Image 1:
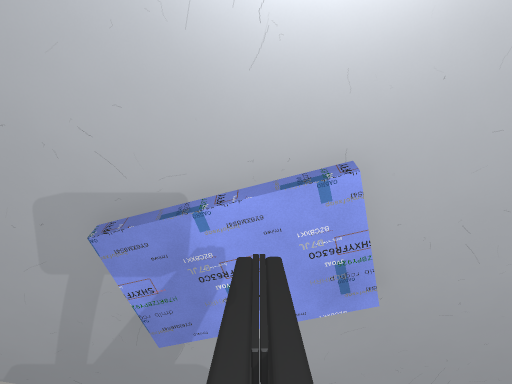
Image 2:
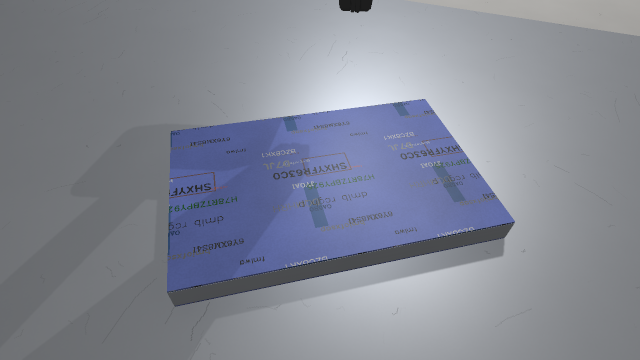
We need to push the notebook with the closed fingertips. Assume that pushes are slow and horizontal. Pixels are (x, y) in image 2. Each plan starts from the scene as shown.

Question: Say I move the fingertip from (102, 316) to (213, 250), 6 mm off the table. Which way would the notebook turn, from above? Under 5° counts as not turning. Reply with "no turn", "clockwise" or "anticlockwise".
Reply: no turn

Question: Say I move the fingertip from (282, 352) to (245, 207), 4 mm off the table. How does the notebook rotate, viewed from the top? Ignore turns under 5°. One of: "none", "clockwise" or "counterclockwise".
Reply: clockwise

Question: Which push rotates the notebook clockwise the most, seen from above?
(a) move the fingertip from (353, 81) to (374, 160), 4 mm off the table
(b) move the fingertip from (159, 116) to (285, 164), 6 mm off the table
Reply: (a)

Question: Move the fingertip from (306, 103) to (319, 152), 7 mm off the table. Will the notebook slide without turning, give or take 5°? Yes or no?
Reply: Yes

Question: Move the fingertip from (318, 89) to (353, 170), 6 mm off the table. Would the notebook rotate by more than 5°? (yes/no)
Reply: yes

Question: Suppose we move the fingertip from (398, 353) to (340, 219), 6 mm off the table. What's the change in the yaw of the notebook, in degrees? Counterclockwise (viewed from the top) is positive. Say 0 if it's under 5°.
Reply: 0

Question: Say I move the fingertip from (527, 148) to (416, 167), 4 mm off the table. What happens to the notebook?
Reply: It slides along with almost no turn.
